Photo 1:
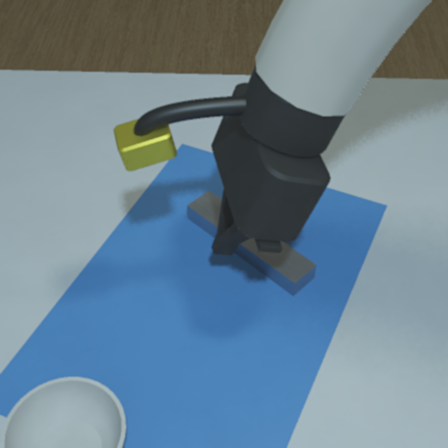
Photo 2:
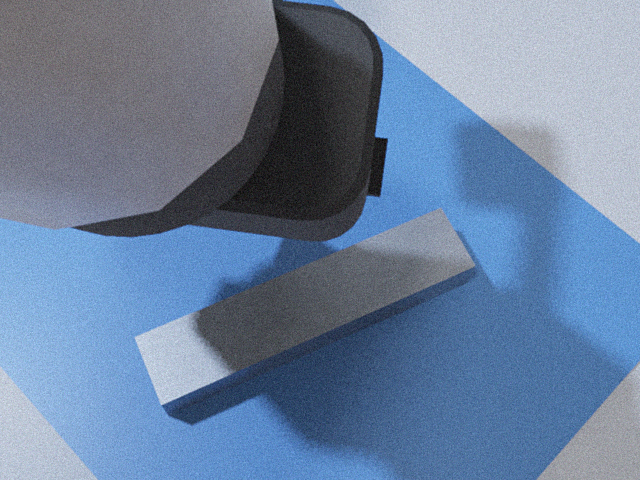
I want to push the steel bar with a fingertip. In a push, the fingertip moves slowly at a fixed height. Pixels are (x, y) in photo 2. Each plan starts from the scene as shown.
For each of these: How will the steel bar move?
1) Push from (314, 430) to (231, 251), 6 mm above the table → It slides, and turns clockwise by about 45° (seen from above).
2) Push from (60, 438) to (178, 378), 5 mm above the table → It slides along with almost no turn.
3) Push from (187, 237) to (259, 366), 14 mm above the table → It slides, and turns counterclockwise by about 30° (seen from above).
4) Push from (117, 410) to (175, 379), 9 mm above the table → It slides along with almost no turn.
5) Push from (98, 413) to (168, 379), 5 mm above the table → It slides along with almost no turn.
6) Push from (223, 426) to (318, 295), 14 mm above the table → It slides, and turns clockwise by about 15° (seen from above).
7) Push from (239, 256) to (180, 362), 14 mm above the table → It slides, and turns counterclockwise by about 15° (seen from above).
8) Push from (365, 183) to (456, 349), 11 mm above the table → It slides, and turns clockwise by about 45° (seen from above).
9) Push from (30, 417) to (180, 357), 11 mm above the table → It slides along with almost no turn.
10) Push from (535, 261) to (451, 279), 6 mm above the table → It slides along with almost no turn.
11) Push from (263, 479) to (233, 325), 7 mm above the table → It slides, and turns clockwise by about 20° (seen from above).
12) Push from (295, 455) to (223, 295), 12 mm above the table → It slides, and turns clockwise by about 30° (seen from above).
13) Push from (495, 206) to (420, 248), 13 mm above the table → It slides along with almost no turn.
